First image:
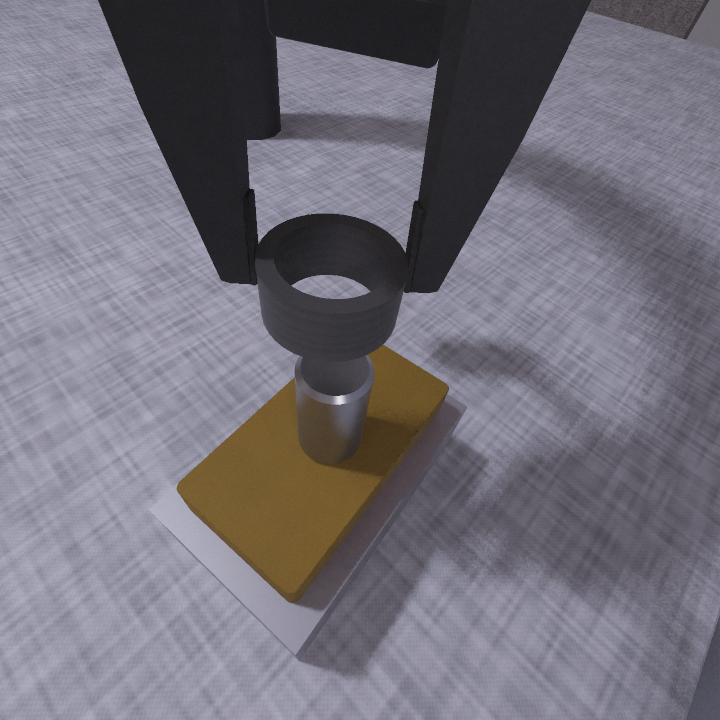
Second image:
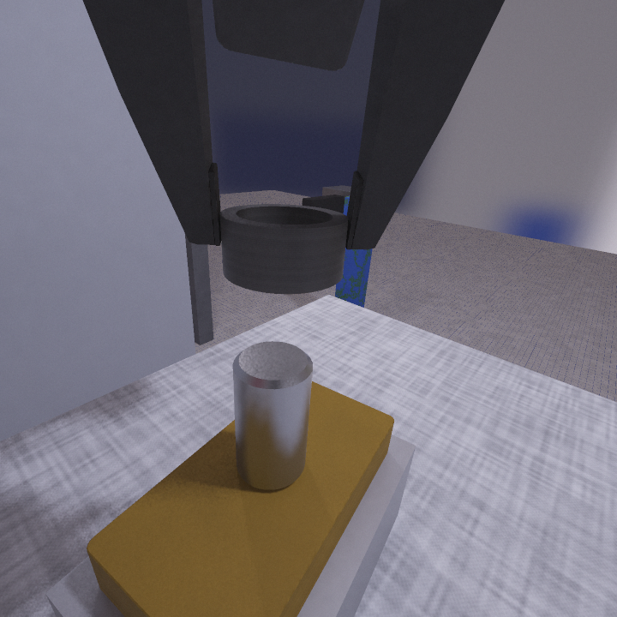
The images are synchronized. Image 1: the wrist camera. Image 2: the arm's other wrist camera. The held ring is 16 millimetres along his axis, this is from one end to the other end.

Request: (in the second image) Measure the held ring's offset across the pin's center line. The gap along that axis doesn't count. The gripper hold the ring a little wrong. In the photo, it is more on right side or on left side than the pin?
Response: Right side
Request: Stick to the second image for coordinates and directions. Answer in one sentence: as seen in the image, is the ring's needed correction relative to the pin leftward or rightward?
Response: Its needed correction is leftward.
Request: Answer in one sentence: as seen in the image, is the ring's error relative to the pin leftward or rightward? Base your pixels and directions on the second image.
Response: Its error is rightward.
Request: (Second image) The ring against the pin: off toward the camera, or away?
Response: away
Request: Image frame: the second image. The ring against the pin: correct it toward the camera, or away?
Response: toward the camera
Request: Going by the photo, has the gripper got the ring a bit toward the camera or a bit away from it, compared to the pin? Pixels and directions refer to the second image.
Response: A bit away from the camera, 2.9 mm.
